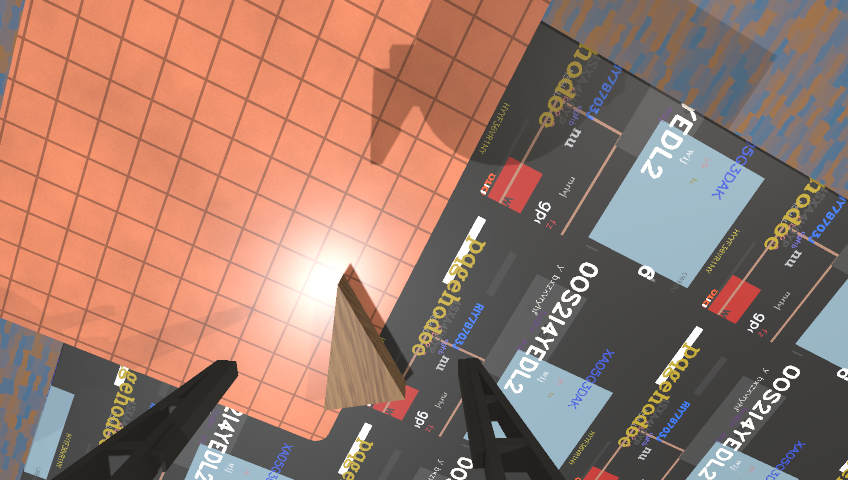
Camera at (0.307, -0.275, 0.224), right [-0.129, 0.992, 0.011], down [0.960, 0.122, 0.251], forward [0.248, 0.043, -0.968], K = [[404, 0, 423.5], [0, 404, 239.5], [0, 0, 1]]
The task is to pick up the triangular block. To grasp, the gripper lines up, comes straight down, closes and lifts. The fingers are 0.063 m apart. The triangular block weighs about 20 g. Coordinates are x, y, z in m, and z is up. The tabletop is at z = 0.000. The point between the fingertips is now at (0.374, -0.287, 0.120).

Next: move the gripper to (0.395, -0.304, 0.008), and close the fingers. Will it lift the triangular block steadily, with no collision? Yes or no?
Yes

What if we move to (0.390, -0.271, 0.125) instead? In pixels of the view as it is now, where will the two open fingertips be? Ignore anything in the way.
(284, 435) and (504, 433)

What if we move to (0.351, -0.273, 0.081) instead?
(323, 258) and (494, 257)
